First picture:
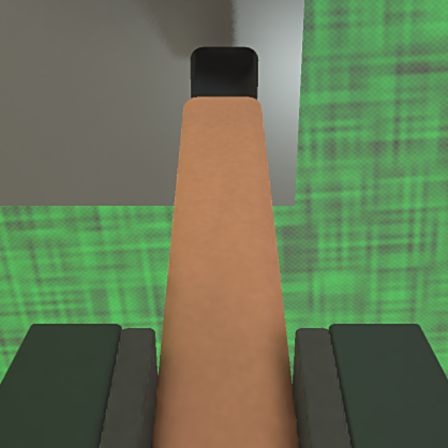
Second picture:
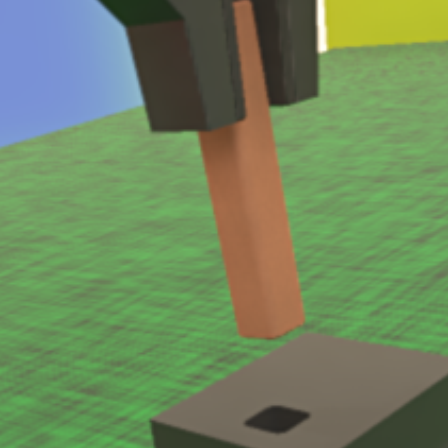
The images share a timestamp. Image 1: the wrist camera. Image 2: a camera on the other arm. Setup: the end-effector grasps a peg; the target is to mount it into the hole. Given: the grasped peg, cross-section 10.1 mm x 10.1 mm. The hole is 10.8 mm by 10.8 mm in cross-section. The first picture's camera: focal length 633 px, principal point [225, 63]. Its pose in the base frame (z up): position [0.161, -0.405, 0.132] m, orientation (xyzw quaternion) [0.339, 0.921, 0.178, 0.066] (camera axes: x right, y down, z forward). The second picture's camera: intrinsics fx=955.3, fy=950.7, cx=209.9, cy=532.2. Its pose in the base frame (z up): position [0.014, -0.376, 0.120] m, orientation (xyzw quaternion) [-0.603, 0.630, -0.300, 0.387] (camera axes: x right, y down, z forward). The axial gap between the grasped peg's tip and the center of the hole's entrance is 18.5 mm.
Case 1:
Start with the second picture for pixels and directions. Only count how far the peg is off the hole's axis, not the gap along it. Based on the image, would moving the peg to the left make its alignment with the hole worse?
No
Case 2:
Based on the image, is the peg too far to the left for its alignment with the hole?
No
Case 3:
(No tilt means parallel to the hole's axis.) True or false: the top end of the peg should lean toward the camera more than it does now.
True
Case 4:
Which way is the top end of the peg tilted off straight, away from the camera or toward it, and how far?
Away from the camera, 4 degrees
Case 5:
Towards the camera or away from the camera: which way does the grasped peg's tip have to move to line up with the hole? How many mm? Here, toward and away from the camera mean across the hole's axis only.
0.4 mm away
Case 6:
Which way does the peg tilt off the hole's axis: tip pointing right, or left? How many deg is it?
5° right
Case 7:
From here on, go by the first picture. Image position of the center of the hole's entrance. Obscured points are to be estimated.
[224, 78]
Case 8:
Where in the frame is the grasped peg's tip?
[222, 128]
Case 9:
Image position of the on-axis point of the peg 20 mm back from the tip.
[223, 236]
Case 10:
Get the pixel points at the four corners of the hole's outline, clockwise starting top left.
[189, 46], [258, 46], [257, 108], [191, 108]
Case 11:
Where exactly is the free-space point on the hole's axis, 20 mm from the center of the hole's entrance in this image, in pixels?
[224, 139]
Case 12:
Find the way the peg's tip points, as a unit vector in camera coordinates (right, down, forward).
[-0.01, -0.47, 0.88]
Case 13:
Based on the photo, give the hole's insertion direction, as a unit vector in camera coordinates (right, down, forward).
[0.00, -0.37, 0.93]
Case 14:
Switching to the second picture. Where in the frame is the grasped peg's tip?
[272, 330]
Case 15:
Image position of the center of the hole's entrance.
[277, 419]
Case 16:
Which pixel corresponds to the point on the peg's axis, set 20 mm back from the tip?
[252, 222]
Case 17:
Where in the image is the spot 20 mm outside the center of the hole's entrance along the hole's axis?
[267, 322]
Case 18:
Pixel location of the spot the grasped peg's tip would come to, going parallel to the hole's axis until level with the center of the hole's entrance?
[281, 419]
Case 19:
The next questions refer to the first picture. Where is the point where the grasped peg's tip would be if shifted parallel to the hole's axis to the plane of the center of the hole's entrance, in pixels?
[223, 73]
